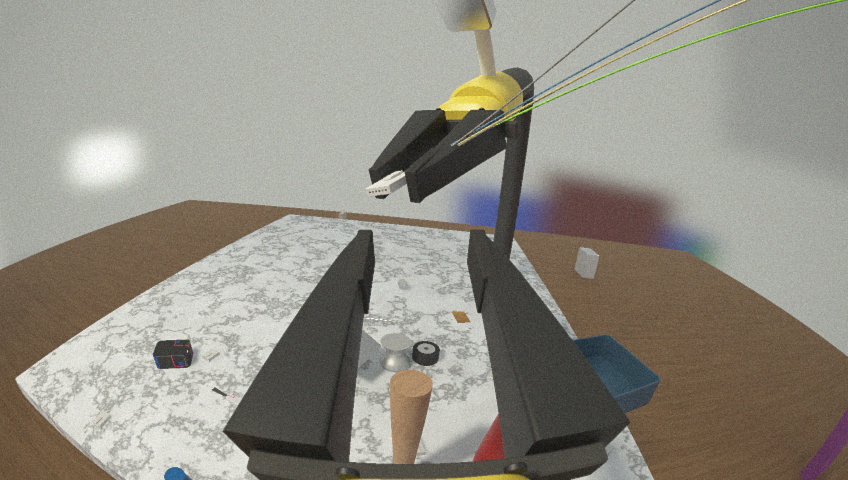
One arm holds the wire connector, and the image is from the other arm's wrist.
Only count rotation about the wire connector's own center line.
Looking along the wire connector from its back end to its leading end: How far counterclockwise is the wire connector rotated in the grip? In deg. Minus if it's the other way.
-12
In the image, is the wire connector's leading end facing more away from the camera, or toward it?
toward
